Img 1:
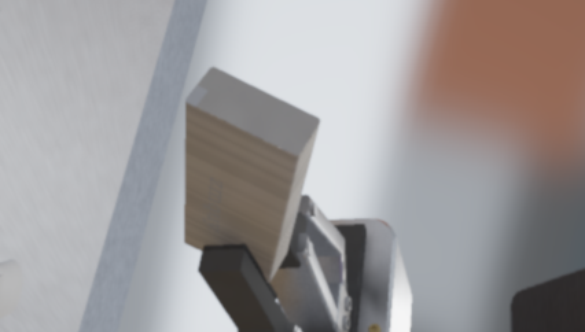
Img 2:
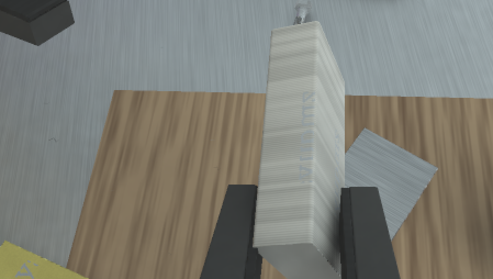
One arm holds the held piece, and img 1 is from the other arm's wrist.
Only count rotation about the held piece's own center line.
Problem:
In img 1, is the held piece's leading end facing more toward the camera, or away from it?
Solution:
Toward
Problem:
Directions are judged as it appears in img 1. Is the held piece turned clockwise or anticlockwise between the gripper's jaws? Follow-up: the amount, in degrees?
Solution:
Clockwise, 17.7 degrees
